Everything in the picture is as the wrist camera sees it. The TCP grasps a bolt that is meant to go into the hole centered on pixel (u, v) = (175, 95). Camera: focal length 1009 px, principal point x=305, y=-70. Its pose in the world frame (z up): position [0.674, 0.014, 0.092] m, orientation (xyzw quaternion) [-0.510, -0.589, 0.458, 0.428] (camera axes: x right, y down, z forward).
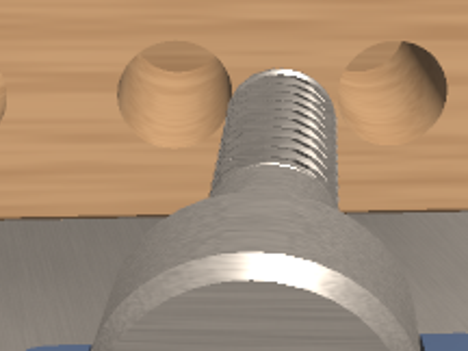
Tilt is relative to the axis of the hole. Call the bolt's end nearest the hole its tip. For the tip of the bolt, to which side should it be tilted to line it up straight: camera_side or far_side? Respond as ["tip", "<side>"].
["tip", "far_side"]
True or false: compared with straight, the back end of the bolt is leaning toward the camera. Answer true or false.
false
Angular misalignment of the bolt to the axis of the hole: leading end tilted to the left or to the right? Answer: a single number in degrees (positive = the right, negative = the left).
7
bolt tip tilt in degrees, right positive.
7
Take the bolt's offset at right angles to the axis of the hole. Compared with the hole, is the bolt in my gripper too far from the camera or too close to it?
It's too far from the camera.
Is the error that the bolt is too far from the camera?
Yes
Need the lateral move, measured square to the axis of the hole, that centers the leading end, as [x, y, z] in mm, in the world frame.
[4.1, -18.6, -0.2]
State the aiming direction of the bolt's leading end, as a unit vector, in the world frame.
[-0.99, -0.09, 0.06]
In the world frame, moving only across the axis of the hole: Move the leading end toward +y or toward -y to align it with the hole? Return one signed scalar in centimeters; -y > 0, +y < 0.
1.86
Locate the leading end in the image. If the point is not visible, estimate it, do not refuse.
x=281, y=117
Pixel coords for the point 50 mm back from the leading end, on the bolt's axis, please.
x=265, y=288
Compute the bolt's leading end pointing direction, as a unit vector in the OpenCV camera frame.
[0.02, -0.27, 0.96]
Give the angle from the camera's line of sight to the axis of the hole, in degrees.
22°
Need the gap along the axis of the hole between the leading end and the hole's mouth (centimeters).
1.14 cm
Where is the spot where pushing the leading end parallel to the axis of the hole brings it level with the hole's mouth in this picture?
x=276, y=93
